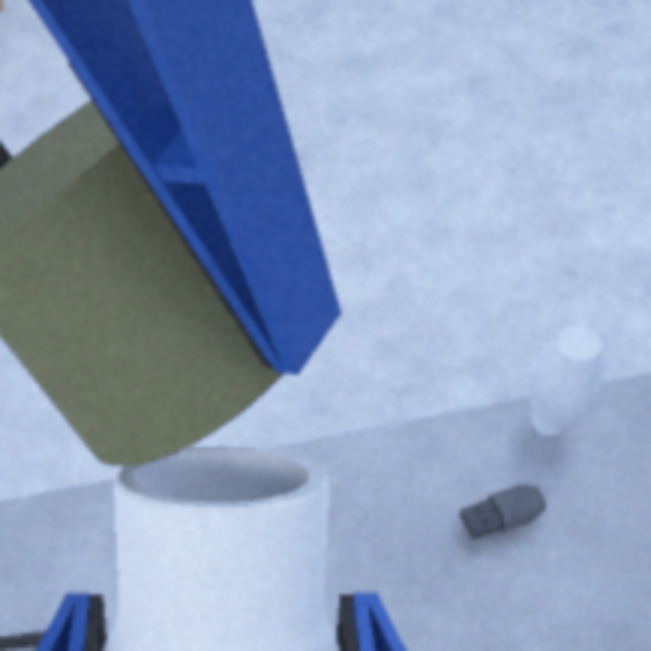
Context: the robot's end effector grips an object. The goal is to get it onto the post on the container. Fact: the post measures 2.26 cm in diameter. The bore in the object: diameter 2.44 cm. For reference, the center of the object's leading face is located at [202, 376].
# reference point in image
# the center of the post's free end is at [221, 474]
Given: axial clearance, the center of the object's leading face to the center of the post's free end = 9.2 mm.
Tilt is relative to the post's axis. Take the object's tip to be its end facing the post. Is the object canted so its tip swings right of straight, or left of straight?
Right
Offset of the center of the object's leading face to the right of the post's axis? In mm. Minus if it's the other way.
-2.0
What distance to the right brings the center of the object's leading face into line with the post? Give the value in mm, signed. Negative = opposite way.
2.0
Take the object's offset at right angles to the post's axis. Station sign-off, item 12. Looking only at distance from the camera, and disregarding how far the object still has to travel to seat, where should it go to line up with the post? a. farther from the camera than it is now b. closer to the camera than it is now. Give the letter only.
b
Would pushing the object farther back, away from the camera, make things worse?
Yes
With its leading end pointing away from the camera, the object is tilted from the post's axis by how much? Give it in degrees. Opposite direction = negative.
13
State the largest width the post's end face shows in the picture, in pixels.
206 px
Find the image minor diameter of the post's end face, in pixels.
61 px
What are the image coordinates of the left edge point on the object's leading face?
[93, 440]
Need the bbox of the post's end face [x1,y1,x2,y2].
[118, 446, 324, 507]
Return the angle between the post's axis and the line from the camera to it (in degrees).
73 degrees
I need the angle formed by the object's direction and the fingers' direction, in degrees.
15 degrees
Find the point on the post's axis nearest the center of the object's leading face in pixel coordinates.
[221, 386]
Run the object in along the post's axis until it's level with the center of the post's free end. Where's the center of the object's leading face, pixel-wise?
[202, 461]
